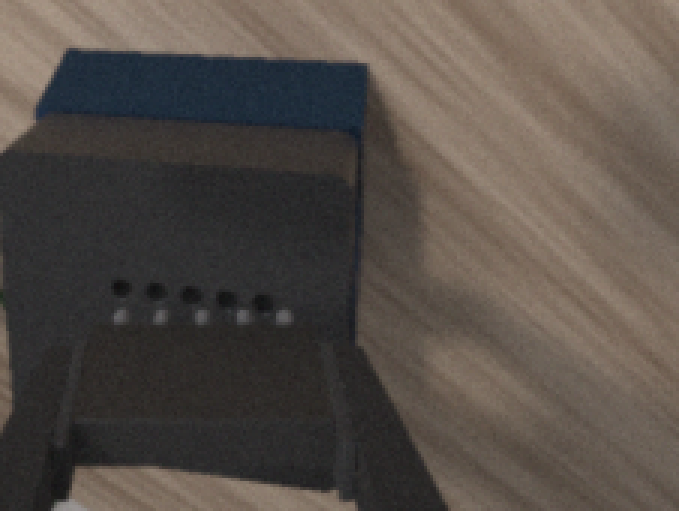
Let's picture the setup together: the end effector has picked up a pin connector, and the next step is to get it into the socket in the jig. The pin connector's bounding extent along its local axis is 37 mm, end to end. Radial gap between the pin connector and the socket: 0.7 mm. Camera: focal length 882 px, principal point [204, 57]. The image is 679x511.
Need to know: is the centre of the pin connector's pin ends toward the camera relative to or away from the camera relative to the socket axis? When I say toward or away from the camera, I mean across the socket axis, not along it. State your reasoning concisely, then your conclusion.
Leading end at [204, 316], socket at [191, 296]
Gap along the axis ≈ 17.7 mm
Pushed straight in, it lands at [221, 272]
Its miss has a component of 34.9 px toward the camera
Scale that way ≈ 4.01 px/mm
Offset = 34.9 / 4.01 = 8.7 mm
Final answer: toward
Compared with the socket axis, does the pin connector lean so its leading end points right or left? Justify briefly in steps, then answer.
Leading end at [204, 316]
30 mm back along its center line: [204, 416]
If it were straight, that would be at [165, 414]
The difference has a component of 36.4 px right
At about 6.15 px/mm, that's 36.4 / 6.15 = 5.9 mm
Its rear end leans asin(5.9 / 30) = 11° that way, so its leading end points left
Final answer: left
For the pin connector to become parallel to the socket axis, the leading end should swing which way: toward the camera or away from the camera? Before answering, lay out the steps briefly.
Leading end at [204, 316]
30 mm back along its center line: [204, 416]
If it were straight, that would be at [165, 414]
The difference has a component of 11.8 px toward the camera
At about 5.02 px/mm, that's 11.8 / 5.02 = 2.4 mm
Its rear end leans asin(2.4 / 30) = 5° that way, so its leading end points away from the camera
Final answer: toward
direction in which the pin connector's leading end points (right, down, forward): [0.00, -0.26, 0.97]
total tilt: 12°
